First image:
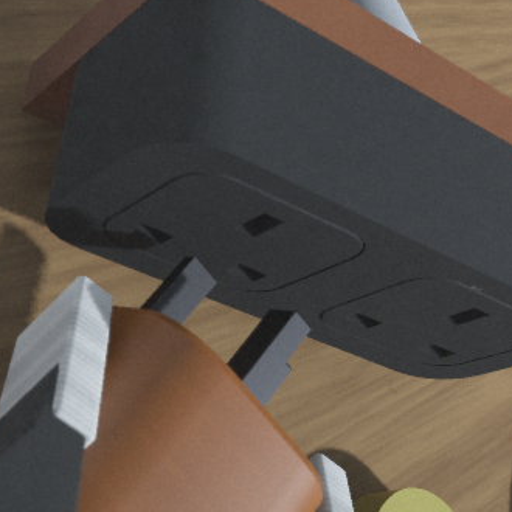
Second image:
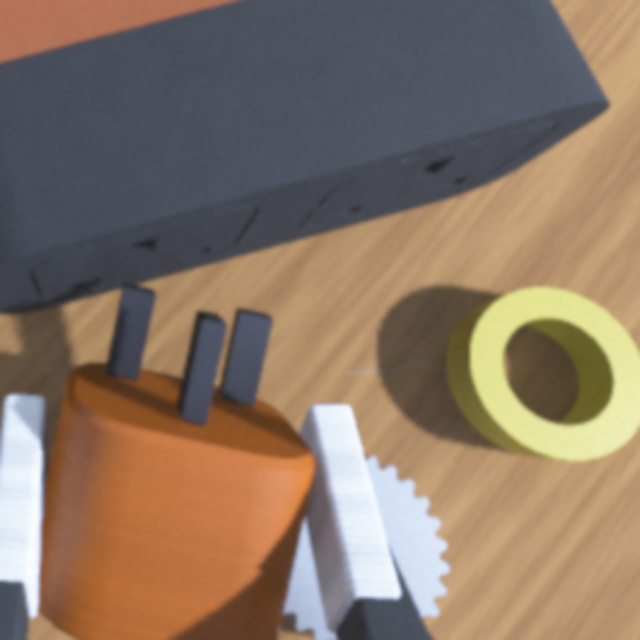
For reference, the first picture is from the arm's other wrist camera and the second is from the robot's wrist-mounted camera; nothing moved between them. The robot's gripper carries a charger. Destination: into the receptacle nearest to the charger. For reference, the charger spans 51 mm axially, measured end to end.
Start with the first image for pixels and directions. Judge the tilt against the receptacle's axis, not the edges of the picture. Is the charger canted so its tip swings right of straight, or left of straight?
Right
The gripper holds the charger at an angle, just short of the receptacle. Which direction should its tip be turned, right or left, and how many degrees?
Left, 34 degrees
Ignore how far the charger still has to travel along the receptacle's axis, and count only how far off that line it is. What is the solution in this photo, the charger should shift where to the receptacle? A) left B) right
A
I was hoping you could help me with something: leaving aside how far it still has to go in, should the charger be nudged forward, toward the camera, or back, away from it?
forward
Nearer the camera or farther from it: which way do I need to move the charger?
Nearer the camera.
